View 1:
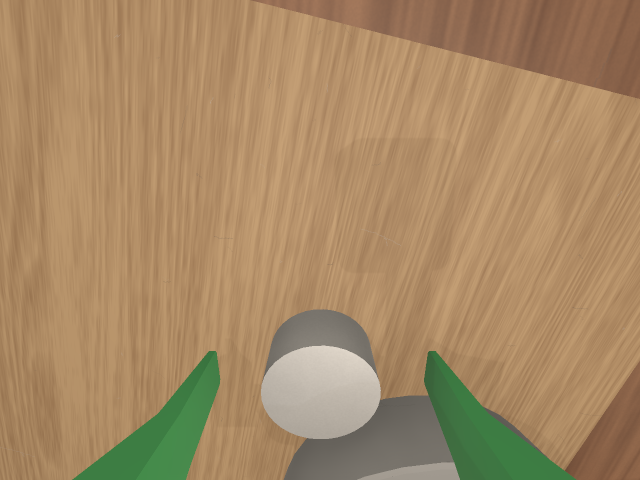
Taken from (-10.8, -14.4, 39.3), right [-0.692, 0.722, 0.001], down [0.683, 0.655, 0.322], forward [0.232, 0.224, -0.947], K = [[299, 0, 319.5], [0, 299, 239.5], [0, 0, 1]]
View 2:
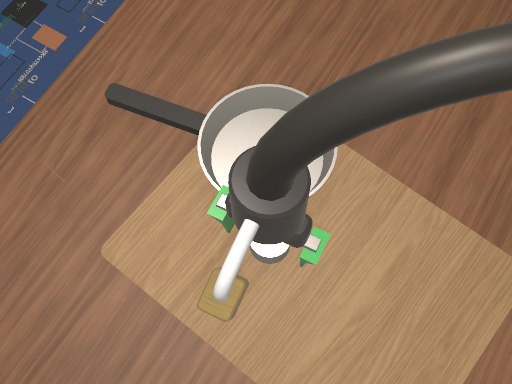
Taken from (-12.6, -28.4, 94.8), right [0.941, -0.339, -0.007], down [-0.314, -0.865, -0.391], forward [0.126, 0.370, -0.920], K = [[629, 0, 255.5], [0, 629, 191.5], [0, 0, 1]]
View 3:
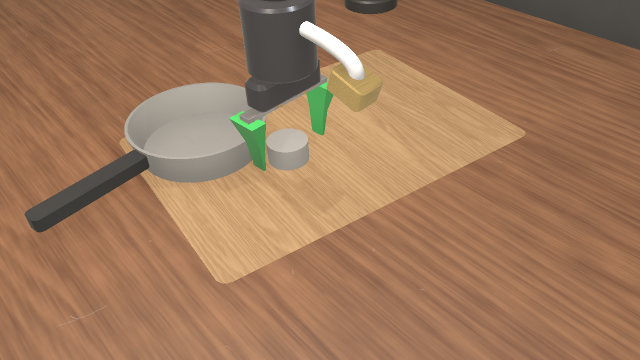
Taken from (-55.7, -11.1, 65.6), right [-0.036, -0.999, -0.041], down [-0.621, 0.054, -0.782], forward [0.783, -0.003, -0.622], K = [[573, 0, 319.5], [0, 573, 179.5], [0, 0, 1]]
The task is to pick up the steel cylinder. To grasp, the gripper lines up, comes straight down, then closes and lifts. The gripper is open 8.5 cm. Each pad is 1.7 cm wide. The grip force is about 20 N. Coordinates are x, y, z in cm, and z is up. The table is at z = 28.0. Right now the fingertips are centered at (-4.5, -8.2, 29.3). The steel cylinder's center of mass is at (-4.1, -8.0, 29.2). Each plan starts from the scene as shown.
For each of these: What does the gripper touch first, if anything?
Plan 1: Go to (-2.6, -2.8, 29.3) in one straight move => The pan
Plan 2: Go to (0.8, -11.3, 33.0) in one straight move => Nothing
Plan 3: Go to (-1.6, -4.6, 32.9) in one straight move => The pan
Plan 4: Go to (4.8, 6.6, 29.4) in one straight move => The pan
